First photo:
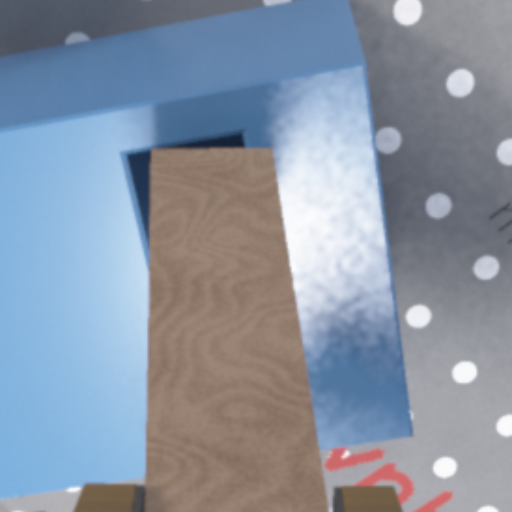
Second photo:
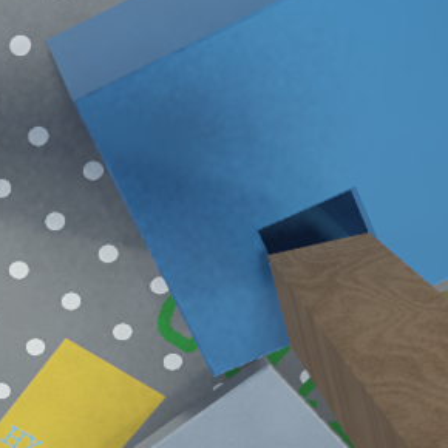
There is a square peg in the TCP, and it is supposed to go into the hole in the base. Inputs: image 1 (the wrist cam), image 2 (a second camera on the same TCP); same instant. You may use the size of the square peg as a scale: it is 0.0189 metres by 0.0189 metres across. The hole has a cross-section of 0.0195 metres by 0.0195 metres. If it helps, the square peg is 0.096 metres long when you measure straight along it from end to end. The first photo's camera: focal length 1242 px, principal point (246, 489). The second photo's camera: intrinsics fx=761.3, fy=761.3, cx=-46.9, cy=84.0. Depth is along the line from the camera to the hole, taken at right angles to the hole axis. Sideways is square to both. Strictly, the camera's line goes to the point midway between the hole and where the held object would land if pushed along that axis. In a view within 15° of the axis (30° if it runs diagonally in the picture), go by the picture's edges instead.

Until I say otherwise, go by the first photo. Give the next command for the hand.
Swing the square peg's rear end 4.4° left and 6.9° closer to the camera, pivoting on its tip. Turn it 10.7° counterclockwise, as seen from its rear end. Shift the square peg 2.7 mm left and 3.1 mm farther from the camera. Then slide it straight in.
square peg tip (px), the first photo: (212, 204)
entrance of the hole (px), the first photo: (195, 202)
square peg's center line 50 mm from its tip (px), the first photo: (224, 384)
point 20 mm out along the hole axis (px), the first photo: (190, 247)
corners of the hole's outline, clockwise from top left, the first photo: (125, 155), (242, 134), (263, 247), (151, 266)
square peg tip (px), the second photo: (329, 289)
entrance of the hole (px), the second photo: (323, 251)
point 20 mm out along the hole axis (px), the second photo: (373, 306)
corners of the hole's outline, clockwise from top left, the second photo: (259, 232), (352, 191), (386, 270), (294, 309)
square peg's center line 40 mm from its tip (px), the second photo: (432, 412)
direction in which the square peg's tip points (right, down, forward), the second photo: [0.12, -0.16, 0.98]
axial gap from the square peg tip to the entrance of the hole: 8.5 mm
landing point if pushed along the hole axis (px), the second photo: (310, 267)
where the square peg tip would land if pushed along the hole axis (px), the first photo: (214, 186)

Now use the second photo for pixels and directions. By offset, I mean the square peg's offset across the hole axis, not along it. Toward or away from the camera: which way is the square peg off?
Away from the camera
